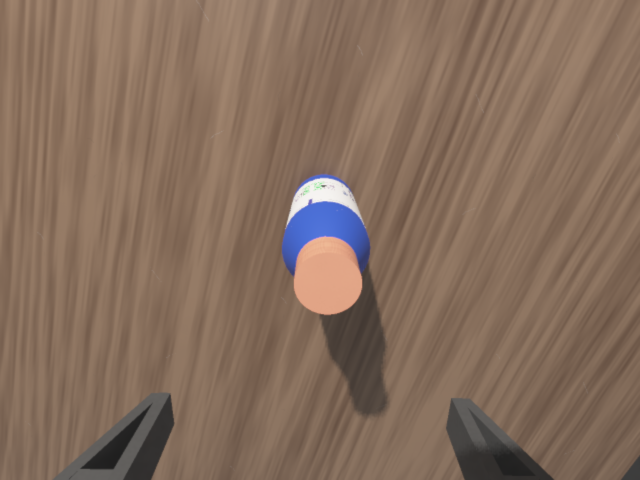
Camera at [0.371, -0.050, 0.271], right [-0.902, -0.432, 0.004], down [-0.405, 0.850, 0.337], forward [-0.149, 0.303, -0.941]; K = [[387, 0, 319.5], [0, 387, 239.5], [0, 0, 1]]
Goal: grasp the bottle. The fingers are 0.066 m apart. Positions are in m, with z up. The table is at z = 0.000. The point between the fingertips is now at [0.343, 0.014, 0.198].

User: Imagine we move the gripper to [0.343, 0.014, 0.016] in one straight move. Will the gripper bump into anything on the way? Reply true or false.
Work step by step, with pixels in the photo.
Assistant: Path of the gripper's tip: [311, 411] to [315, 209]
Height above the table: 0.198 m to 0.016 m
After 0.164 m, the body of the gripper hits the bottle at [359, 271].
Answer: true
